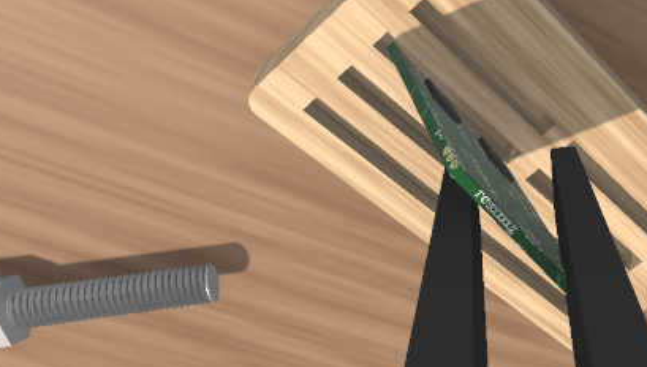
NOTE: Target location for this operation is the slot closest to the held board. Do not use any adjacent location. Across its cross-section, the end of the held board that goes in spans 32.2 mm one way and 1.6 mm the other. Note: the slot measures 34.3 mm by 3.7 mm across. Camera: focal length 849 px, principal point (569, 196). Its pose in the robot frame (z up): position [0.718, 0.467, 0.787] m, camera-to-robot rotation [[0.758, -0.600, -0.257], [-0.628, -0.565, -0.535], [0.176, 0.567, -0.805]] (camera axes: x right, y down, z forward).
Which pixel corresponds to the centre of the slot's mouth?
(451, 102)

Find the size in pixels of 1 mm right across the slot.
5.6

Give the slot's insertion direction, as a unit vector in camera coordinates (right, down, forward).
[-0.18, -0.57, 0.81]

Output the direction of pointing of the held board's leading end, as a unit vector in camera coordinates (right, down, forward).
[-0.32, -0.43, 0.84]

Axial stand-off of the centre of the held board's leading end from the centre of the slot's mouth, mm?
3 mm

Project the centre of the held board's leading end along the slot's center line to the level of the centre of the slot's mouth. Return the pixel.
(449, 103)

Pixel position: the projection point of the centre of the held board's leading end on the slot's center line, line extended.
(452, 109)

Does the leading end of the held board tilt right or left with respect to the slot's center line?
left

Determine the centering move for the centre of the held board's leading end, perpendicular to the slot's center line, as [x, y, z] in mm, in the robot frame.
[0.5, 0.0, 0.0]

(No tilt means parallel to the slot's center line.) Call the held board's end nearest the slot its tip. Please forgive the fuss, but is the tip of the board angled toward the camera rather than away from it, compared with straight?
No

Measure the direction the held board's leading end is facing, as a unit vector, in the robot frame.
[-0.20, -0.01, -0.98]

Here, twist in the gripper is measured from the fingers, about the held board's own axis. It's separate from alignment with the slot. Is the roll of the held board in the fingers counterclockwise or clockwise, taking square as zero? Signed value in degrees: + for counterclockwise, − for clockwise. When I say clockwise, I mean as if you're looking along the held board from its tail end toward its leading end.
32.5

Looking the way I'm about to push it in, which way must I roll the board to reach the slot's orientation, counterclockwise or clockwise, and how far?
Counterclockwise, 5.9°.

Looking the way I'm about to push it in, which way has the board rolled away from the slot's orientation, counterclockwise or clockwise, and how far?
Clockwise, 5.9°.

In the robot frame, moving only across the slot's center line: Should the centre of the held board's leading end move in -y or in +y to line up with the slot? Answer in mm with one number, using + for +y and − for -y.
0

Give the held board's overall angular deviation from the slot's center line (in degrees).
11.6 degrees
